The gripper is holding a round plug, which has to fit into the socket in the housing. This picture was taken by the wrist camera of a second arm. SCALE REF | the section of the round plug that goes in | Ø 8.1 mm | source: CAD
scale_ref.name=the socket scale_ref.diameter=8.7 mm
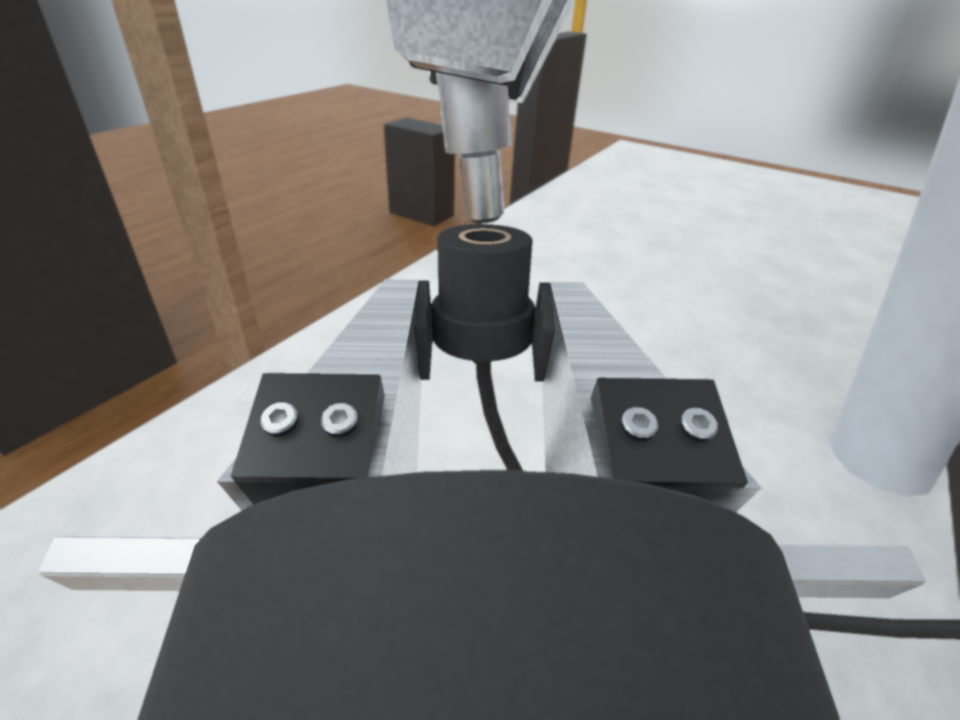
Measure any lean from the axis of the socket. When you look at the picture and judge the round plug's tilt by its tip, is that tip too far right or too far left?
The tip is too far right.

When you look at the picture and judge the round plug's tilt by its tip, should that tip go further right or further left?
The tip should go further left.
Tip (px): (485, 220)
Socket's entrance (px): (485, 236)
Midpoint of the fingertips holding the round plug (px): (467, 84)
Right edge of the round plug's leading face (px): (499, 218)
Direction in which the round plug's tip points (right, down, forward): [0.10, 0.88, 0.47]
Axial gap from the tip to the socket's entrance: 3.4 mm
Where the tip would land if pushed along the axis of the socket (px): (485, 236)
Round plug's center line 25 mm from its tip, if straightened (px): (489, 83)
